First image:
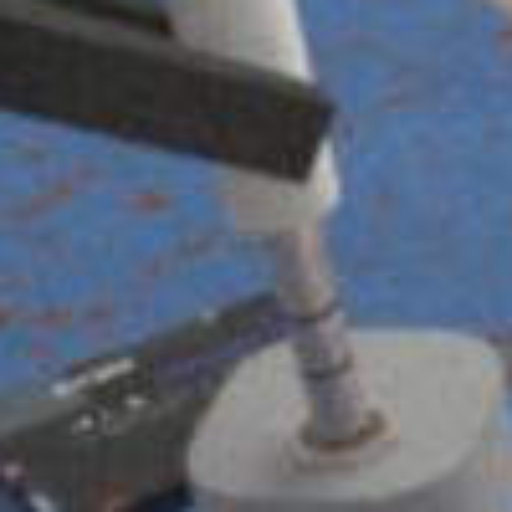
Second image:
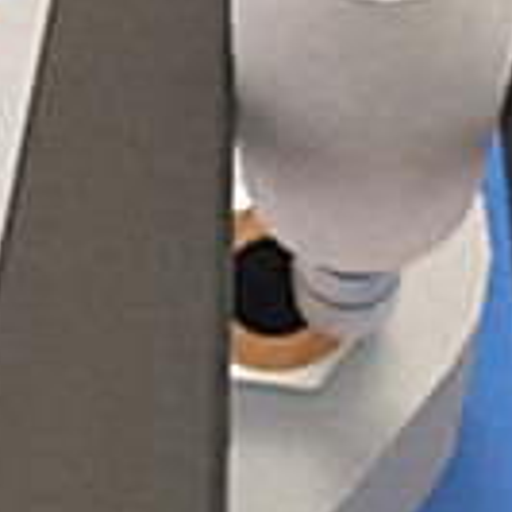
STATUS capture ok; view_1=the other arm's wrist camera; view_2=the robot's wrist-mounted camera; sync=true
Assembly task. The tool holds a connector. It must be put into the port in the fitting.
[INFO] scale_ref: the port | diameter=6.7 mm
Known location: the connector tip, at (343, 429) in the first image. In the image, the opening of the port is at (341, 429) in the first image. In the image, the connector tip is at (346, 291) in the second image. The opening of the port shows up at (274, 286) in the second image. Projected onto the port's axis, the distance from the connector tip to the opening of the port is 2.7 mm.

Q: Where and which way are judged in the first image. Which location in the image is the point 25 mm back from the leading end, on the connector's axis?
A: (293, 243)

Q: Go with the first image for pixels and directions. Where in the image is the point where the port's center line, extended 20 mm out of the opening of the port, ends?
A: (315, 279)

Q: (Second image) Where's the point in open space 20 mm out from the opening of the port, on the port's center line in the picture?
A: (269, 174)

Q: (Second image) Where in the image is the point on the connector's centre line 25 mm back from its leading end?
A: (358, 180)

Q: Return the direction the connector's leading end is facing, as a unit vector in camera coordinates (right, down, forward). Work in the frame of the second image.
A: [0.00, 0.27, 0.96]

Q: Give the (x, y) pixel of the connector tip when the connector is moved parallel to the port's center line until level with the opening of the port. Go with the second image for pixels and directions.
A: (346, 304)

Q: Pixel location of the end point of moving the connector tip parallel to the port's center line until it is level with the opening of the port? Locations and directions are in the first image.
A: (346, 449)

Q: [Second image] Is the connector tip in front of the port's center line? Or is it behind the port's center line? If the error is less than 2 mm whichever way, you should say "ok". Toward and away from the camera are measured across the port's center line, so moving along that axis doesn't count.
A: ok

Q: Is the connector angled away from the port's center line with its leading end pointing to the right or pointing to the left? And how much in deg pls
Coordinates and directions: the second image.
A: 1° left

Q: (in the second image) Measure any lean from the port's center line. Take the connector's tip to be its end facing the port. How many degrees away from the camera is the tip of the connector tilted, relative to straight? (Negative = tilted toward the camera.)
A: 4°

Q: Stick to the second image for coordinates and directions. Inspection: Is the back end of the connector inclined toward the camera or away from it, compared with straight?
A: The back end is inclined 4° toward the camera.
